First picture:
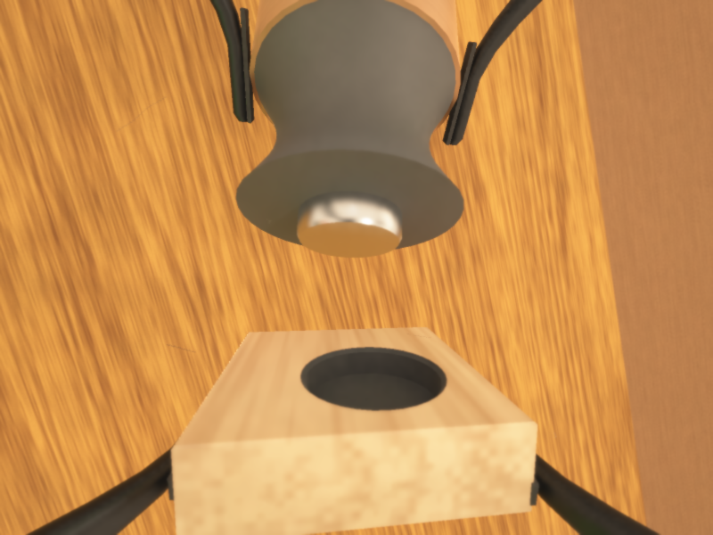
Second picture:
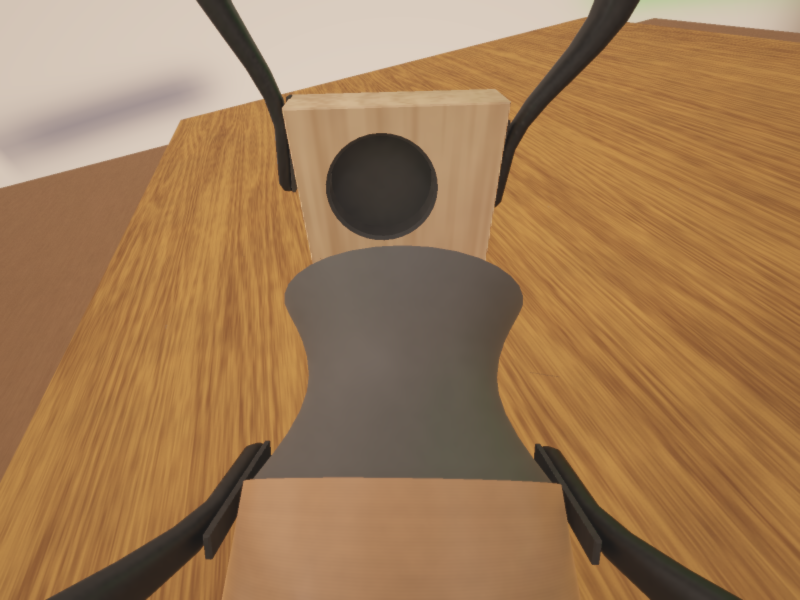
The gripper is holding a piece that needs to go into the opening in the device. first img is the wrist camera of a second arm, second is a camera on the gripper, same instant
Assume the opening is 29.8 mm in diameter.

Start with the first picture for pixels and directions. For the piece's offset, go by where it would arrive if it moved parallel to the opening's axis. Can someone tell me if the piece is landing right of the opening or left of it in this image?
It's landing left of it.
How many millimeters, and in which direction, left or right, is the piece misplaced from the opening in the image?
6 mm, left
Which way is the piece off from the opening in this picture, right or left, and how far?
Left, 6 mm
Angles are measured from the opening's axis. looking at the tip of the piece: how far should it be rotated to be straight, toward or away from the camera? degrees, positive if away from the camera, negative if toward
+23°
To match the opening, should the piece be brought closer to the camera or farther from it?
Closer
